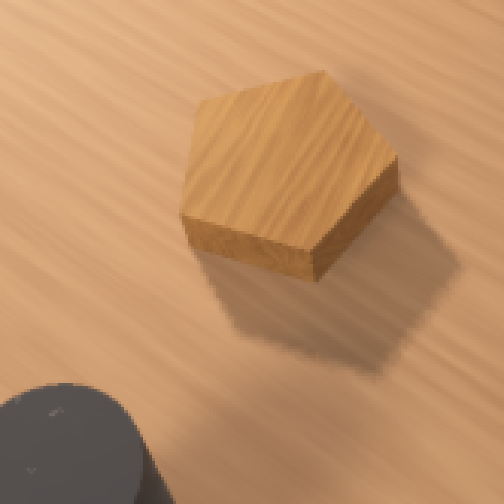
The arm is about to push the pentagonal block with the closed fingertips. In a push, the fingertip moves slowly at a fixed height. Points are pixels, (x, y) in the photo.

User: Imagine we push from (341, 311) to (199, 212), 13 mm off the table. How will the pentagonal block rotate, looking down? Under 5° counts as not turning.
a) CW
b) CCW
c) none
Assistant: a
